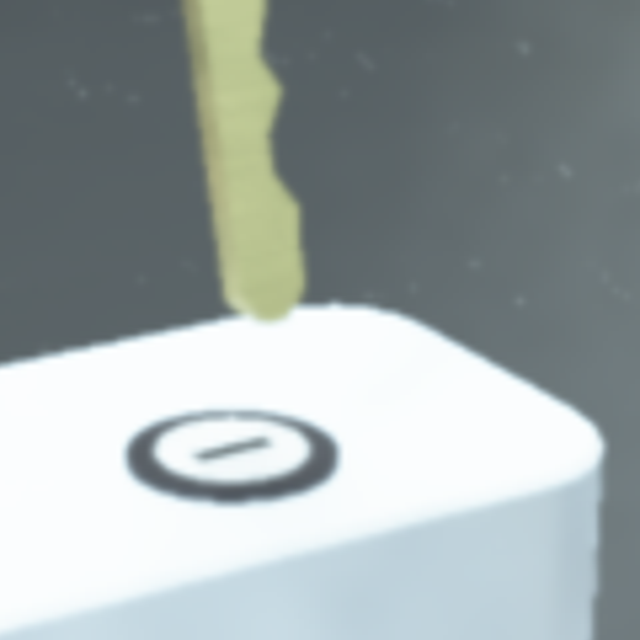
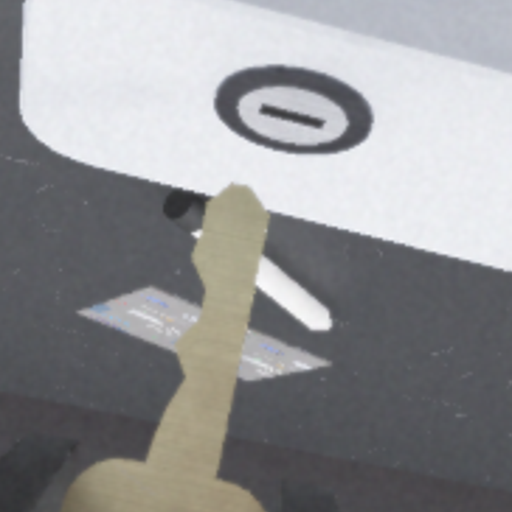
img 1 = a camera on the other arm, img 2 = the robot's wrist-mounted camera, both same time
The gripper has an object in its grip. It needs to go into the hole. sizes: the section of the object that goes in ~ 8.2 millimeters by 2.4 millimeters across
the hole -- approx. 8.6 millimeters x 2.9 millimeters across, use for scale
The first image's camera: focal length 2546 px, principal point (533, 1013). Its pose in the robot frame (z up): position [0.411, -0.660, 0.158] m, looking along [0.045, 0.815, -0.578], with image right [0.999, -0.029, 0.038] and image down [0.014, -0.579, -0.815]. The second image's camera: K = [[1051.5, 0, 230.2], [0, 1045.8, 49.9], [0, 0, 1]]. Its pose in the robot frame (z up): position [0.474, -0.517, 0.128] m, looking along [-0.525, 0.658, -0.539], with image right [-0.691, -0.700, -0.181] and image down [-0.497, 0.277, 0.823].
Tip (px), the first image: (272, 323)
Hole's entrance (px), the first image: (232, 449)
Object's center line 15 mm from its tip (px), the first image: (249, 156)
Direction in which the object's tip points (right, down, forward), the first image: [0.09, 0.90, 0.43]
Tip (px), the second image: (241, 186)
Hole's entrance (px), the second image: (292, 116)
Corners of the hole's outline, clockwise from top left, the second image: (262, 103), (327, 119), (321, 129), (257, 113)
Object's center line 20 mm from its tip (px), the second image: (206, 350)
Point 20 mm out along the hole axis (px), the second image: (267, 259)
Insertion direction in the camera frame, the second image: [0.18, -0.82, 0.54]
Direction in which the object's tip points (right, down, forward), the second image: [0.21, -0.91, 0.35]
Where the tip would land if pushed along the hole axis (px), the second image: (257, 107)
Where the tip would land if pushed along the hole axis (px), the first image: (274, 439)
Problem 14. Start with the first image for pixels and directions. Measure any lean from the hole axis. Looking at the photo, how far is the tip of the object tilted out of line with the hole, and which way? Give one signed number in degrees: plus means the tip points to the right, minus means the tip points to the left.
6°
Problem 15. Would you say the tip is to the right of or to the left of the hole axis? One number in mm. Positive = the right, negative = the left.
4
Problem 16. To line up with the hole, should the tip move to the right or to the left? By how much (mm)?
4 mm left
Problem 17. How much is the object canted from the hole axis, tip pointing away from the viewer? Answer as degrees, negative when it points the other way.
-10
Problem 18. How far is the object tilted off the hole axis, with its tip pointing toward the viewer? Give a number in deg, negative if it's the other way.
10
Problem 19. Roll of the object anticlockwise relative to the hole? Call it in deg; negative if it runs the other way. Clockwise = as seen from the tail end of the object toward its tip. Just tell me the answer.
10
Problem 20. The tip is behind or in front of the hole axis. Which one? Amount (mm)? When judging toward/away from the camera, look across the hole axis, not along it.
2 mm behind
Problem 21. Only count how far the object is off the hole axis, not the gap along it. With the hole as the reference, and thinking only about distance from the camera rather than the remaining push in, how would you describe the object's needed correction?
Closer to the camera
